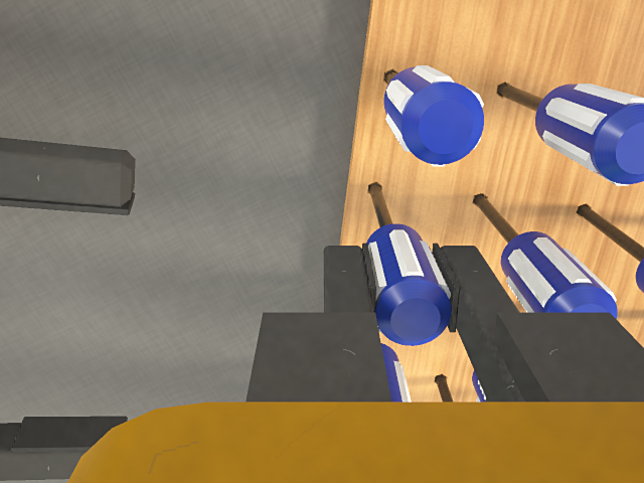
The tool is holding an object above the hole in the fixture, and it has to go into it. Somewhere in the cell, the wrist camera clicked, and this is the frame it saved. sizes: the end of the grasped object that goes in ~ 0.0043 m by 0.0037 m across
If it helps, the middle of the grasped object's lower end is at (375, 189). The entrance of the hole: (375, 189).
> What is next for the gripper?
It's lined up and straight, so push it straight in.
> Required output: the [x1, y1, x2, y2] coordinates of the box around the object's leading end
[369, 184, 380, 194]
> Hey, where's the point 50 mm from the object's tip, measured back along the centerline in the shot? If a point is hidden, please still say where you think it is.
(390, 238)
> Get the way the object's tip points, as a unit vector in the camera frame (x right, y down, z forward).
[0.00, -0.37, 0.93]
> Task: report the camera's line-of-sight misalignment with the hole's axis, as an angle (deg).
17°
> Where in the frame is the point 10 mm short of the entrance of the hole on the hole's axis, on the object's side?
(377, 197)
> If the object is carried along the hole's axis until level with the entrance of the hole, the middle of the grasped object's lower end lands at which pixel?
(375, 189)
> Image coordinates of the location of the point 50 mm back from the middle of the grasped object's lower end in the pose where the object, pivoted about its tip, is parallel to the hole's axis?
(390, 238)
